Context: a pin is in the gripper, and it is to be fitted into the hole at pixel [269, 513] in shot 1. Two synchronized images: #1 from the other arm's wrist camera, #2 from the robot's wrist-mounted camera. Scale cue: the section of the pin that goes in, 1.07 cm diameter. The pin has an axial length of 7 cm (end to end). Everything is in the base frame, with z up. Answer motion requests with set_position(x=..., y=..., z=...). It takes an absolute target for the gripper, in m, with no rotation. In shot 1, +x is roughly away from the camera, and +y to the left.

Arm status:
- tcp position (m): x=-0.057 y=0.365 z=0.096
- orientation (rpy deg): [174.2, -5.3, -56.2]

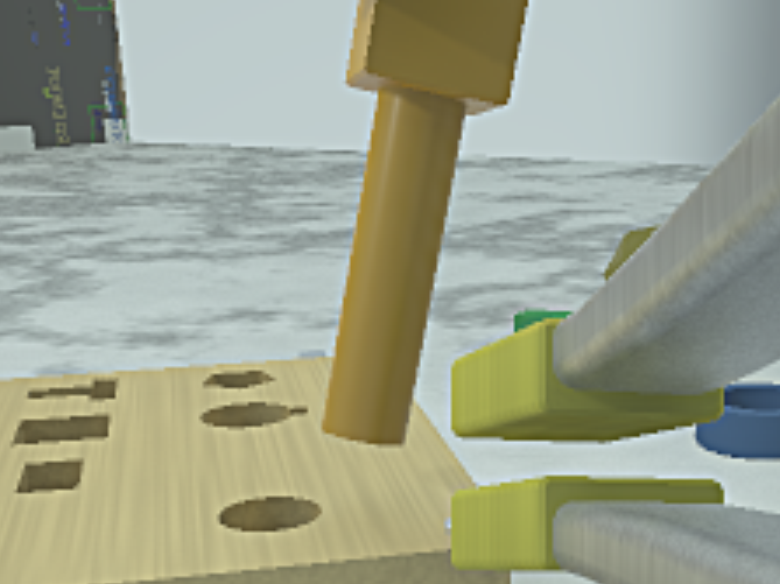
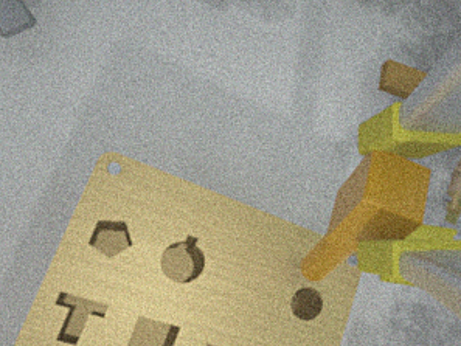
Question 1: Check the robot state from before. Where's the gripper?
x=-0.057 y=0.365 z=0.096
